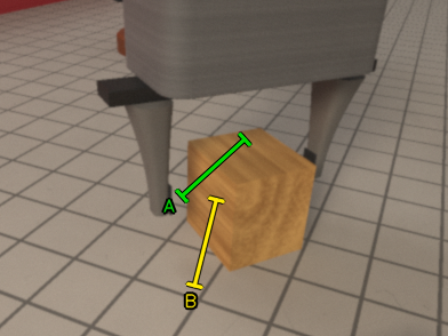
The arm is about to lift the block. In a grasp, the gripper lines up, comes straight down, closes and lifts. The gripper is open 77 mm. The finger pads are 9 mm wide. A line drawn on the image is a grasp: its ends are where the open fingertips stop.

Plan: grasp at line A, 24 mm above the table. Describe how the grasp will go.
It slips out as the fingers close.
